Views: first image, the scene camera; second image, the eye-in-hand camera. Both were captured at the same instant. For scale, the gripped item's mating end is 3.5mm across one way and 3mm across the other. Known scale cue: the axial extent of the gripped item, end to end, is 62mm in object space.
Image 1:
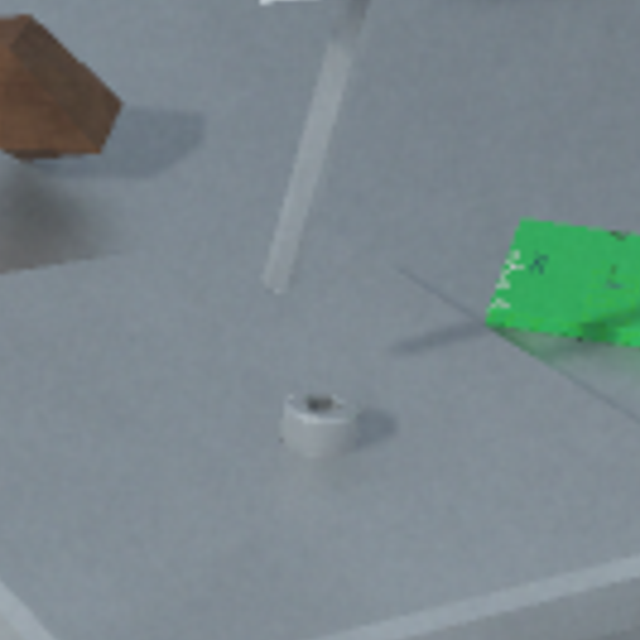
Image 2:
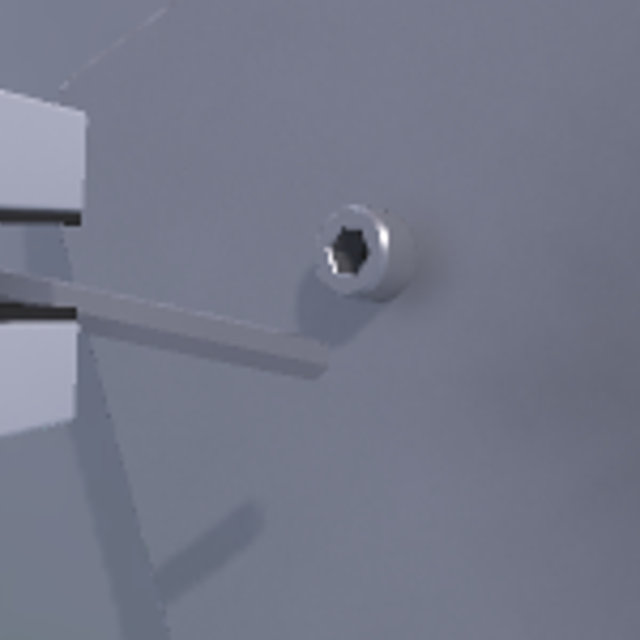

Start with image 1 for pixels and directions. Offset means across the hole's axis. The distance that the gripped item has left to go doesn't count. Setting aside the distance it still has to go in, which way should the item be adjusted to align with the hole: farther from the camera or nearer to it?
Nearer
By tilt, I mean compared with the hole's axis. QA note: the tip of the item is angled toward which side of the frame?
Left
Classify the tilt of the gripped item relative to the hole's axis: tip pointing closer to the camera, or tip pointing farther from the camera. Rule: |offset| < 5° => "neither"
neither
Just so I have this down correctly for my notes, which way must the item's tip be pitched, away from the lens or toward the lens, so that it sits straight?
Toward
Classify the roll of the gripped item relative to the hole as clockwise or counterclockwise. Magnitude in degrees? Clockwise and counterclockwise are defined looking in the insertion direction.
Unclear from this view: probably between 34° clockwise and 4° clockwise. I'd look again from closer, or from another side.
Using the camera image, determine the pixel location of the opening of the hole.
(322, 403)
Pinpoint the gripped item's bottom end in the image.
(277, 286)
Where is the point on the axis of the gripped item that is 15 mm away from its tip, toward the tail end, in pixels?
(317, 150)
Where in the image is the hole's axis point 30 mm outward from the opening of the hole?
(356, 108)
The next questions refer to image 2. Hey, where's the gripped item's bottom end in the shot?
(317, 359)
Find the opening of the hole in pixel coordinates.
(348, 251)
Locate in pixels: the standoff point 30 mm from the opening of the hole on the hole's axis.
(87, 212)
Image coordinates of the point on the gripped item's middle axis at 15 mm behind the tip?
(165, 327)
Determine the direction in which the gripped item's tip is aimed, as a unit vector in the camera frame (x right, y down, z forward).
[0.77, 0.22, 0.60]
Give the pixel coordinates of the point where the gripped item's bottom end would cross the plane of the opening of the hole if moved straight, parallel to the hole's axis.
(384, 366)
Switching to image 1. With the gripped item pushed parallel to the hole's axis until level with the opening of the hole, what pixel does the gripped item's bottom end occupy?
(270, 363)
